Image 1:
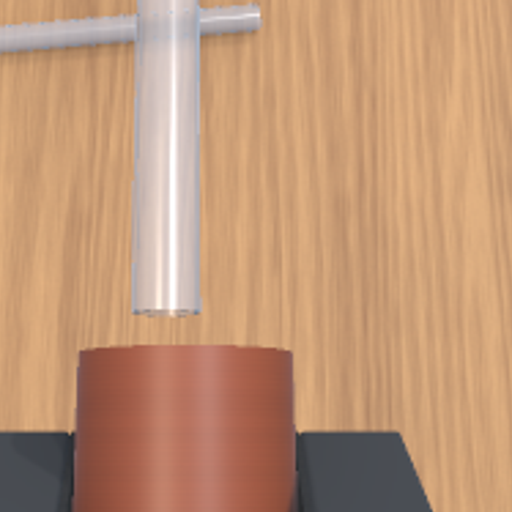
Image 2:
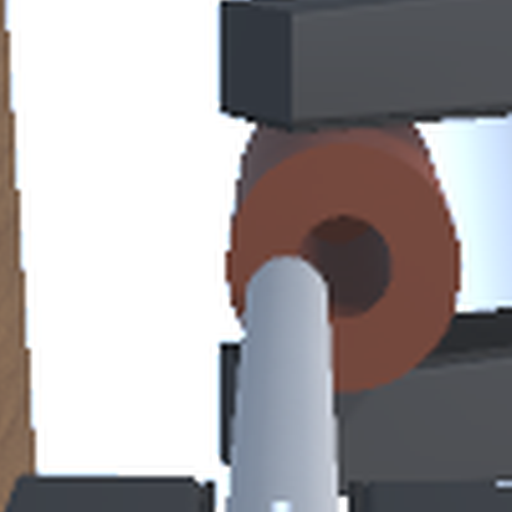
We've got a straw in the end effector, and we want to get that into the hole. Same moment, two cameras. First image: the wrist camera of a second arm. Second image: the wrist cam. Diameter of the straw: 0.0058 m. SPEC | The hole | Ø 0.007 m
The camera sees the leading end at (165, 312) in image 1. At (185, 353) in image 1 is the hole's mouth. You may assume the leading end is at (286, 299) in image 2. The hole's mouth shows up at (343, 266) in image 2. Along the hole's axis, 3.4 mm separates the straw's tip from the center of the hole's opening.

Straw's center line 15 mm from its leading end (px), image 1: (167, 130)
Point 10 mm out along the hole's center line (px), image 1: (185, 222)
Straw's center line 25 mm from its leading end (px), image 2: (285, 381)
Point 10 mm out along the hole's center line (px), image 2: (346, 294)
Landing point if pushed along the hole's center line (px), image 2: (286, 290)
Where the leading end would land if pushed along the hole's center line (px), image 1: (165, 356)

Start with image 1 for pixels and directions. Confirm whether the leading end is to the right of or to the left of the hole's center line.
Left

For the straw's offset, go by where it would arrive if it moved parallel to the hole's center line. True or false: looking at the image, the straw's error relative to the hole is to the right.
False

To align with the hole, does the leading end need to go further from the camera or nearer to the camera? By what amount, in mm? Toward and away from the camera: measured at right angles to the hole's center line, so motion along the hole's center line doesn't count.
4 mm nearer

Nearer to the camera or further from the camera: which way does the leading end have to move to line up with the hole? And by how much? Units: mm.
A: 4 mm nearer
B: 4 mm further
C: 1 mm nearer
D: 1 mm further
A
